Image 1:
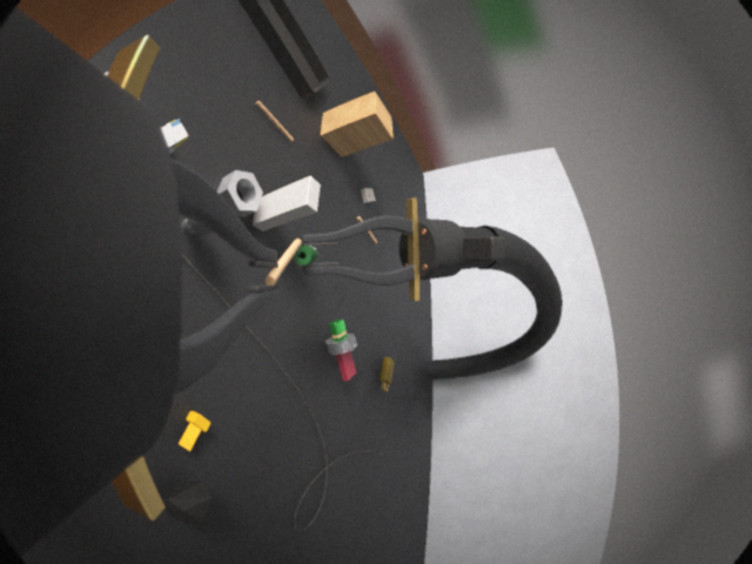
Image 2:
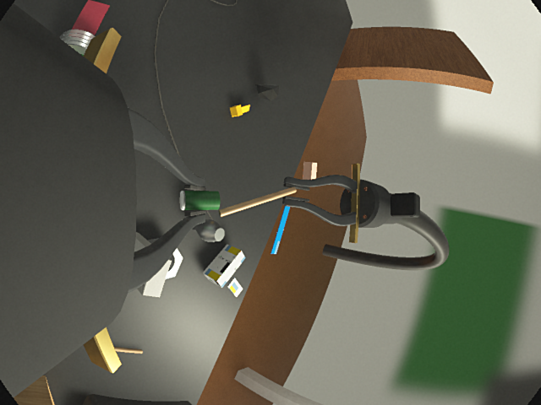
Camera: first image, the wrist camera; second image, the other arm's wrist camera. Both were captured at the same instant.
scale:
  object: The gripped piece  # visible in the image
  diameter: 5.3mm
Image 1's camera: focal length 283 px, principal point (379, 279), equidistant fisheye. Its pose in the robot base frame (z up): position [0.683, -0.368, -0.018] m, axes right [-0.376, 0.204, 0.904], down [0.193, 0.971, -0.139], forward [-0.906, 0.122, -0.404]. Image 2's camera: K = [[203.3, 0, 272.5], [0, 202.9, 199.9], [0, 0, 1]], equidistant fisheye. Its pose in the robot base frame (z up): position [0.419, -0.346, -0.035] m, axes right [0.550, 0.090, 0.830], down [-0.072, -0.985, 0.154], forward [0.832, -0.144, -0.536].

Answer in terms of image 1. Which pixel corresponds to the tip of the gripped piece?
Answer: (297, 242)
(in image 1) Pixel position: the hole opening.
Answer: (302, 255)
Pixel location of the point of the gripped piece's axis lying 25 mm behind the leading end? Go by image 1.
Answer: (290, 252)
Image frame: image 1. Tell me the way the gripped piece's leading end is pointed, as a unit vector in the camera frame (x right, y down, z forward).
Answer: [-0.08, -0.38, 0.92]
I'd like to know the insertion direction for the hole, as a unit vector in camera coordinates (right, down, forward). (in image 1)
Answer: [-0.04, -0.12, 0.99]
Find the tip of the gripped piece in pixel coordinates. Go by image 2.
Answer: (219, 213)
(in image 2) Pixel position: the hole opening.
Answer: (217, 200)
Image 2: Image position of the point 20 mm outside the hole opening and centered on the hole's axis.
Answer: (242, 200)
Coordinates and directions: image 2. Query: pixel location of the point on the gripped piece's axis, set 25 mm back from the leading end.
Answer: (248, 204)
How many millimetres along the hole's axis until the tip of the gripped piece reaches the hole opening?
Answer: 2 mm
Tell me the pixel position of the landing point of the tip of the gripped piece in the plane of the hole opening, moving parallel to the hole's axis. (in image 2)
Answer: (216, 213)
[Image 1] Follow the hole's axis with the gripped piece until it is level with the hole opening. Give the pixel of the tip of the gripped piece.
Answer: (298, 242)
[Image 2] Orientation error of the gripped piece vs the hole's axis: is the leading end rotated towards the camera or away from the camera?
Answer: Away
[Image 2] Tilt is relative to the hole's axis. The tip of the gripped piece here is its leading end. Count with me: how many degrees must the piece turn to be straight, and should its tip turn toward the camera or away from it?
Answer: 2 degrees, toward the camera.
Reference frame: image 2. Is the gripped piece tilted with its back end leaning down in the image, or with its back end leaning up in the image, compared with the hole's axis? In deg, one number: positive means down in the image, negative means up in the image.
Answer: -16
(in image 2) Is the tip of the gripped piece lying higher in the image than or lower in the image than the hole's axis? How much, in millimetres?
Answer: 10 mm lower
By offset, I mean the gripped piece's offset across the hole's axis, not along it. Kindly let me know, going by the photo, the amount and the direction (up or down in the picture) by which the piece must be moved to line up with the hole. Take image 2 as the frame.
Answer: Up, 10 mm
